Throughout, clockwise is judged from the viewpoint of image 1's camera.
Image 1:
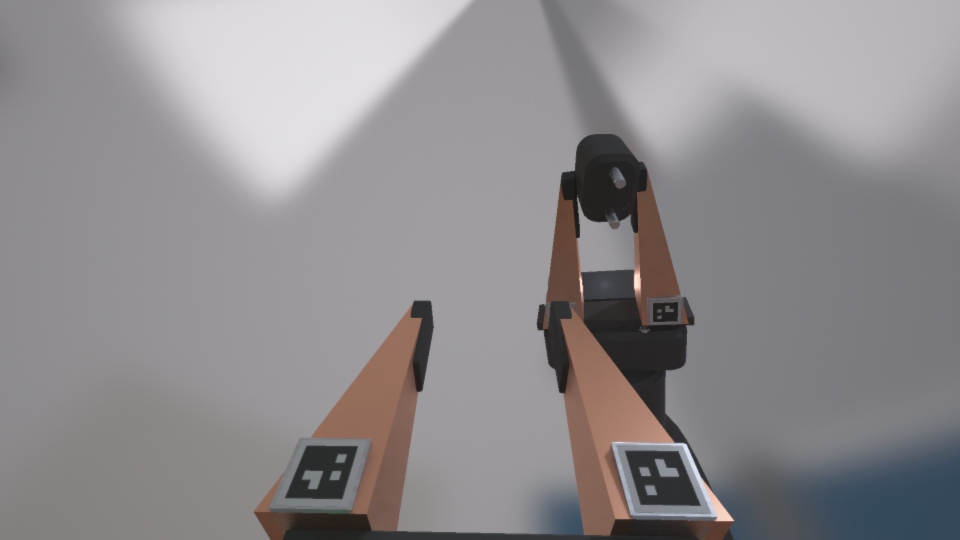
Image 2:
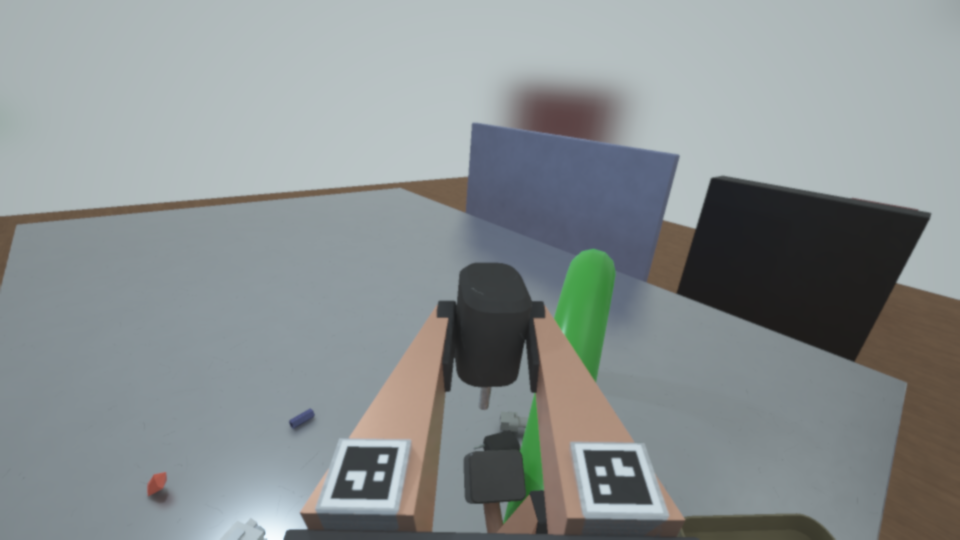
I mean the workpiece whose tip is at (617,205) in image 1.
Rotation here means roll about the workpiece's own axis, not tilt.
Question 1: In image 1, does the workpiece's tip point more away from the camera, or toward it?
Toward

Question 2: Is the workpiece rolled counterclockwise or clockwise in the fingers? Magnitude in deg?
9° clockwise

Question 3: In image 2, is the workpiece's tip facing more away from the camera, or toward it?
Away

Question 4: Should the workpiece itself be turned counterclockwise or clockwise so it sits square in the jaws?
Counterclockwise
